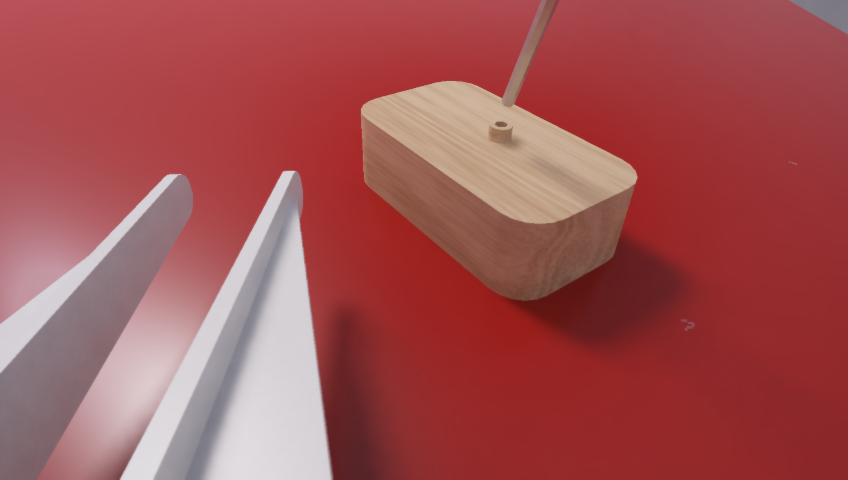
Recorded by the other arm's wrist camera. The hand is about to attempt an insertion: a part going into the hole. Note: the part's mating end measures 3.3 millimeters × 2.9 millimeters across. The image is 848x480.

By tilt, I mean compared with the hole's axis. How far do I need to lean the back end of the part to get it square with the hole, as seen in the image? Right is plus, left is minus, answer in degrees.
-10°

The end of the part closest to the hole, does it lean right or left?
It leans left.

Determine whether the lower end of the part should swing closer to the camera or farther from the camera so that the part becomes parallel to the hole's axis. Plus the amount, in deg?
28 degrees closer

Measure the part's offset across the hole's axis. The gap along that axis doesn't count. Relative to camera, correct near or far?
Far

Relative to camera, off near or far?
Near

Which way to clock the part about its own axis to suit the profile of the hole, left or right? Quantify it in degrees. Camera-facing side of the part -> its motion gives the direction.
Hard to tell from this view: somewhere between 11 degrees left and 24 degrees right. A closer look or another angle would help.

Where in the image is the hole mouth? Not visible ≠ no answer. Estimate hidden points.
(501,124)

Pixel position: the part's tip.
(507,102)

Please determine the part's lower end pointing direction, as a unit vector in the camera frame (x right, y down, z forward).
[-0.12, 0.38, 0.92]

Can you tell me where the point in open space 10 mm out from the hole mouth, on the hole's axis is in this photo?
(505,88)

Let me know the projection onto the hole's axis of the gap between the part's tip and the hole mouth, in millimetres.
8

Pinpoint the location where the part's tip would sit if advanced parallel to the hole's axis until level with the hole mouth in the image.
(504,131)
